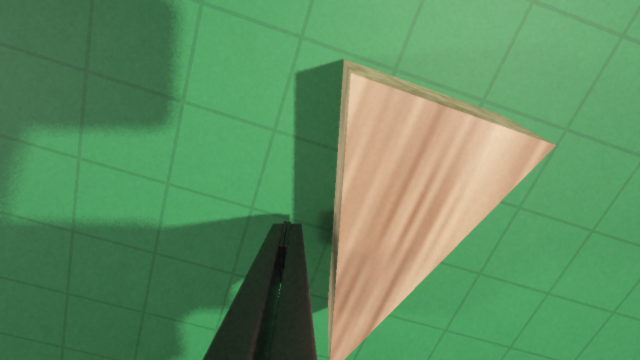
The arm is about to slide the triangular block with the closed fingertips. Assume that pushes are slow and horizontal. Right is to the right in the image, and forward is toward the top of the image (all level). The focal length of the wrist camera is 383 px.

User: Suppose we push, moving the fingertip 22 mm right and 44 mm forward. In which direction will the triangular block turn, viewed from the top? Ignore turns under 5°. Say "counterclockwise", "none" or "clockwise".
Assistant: clockwise
